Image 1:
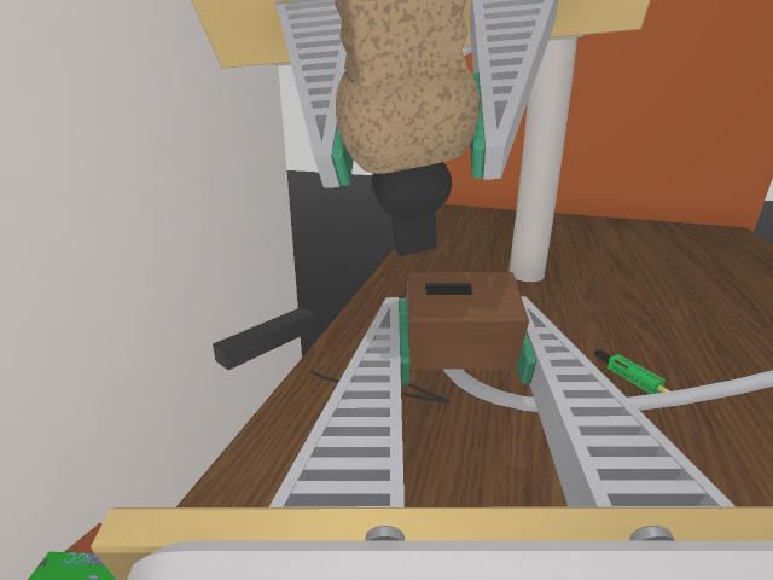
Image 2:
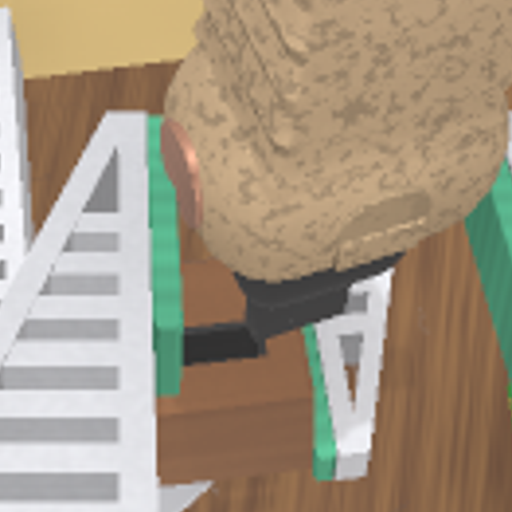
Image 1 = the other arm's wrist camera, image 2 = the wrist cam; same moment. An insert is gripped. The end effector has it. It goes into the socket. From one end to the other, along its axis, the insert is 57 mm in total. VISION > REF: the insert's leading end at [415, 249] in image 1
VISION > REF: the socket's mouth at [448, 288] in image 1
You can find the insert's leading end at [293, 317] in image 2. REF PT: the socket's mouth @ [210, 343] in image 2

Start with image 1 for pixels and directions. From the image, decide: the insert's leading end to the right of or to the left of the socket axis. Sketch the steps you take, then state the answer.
Tip at [415, 249], socket at [448, 288]
Gap along the axis ≈ 8.4 mm
Pushed straight in, it lands at [414, 279]
Its miss has a component of 34.3 px to the left
Scale that way ≈ 4.51 px/mm
Offset = 34.3 / 4.51 = 7.6 mm
=> left

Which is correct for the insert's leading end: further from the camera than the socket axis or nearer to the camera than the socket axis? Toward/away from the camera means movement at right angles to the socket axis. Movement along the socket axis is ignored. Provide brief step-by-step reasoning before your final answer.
Image 1: tip at [415, 249], socket at [448, 288]
Image 2: tip at [293, 317], socket at [210, 343]
Let g be the gap along the axis, d the offset away from image 1's camera, and s the offset to the right in image 1
s ≈ -7.6 mm
In image 1 it looks 7.5 mm out along the axis: 0.75 g + 0.66 d + 0.03 s = 7.5
In image 2 it looks 1.7 mm out along the axis: 0.48 g - 0.87 d + 0.06 s = 1.7
Solving: g = 8.4 mm, d = 2.2 mm
=> further

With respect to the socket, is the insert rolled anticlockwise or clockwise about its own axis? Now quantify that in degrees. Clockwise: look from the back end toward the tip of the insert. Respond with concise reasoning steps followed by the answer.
Across its tip, its midline runs from [397, 253] to [434, 245]
Matched to the socket, that would run from [397, 251] to [435, 248]
So it's rolled about 14° anticlockwise
=> 14 degrees anticlockwise

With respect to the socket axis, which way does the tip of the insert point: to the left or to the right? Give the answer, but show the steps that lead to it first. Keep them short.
Tip at [415, 249]
30 mm back along its center line: [405, 104]
If it were straight, that would be at [421, 106]
The difference has a component of 16.7 px to the left
At about 5.86 px/mm, that's 16.7 / 5.86 = 2.8 mm
Its back end leans asin(2.8 / 30) = 5° that way, so its tip points to the right
=> right

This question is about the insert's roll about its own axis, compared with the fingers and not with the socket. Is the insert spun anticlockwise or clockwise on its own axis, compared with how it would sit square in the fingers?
anticlockwise

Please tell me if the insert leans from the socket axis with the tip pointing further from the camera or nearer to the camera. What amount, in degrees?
2 degrees nearer

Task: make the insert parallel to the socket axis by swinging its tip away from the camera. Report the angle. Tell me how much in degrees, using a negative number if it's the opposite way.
2
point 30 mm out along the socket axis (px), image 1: [462, 160]
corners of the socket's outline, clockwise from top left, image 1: [427, 284], [468, 283], [470, 293], [428, 293]
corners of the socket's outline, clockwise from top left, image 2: [160, 335], [257, 323], [261, 351], [163, 364]
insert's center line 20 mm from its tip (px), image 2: [319, 195]
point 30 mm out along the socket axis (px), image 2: [195, 153]
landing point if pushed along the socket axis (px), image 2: [293, 363]

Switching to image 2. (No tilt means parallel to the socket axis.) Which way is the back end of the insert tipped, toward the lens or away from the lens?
Toward the lens

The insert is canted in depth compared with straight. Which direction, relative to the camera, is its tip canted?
Away from the camera

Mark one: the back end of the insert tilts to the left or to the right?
right

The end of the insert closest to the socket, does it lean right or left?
It leans left.
